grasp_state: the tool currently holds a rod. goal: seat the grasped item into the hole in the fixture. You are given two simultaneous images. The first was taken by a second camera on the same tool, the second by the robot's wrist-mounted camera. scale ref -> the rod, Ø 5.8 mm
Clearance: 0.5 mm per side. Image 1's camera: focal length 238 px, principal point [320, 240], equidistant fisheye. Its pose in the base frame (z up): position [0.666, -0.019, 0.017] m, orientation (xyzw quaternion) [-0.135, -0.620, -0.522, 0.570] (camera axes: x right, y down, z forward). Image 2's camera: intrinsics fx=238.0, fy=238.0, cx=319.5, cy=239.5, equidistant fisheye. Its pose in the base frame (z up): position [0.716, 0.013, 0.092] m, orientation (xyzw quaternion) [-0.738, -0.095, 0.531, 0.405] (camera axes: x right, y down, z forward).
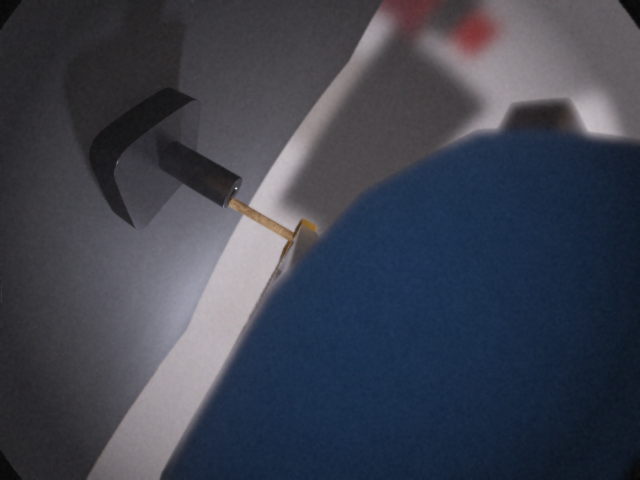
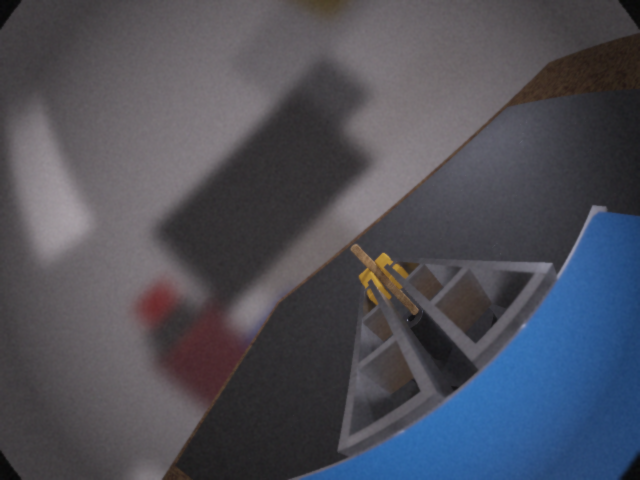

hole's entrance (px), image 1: [233, 193]
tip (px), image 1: [230, 201]
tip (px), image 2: [416, 312]
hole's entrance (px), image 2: [411, 317]
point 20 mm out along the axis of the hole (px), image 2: [395, 301]
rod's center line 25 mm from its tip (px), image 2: [396, 291]
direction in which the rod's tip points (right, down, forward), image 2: [0.71, 0.70, 0.11]
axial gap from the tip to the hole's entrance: 0.1 mm
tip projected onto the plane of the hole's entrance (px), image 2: [416, 312]
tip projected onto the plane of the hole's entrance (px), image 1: [229, 200]

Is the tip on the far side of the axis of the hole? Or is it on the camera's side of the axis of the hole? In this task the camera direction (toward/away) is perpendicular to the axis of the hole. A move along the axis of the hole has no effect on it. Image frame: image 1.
far side

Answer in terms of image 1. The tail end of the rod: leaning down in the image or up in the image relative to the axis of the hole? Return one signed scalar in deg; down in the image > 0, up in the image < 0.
0

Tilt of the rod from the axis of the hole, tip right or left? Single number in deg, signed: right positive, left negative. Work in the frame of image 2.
0
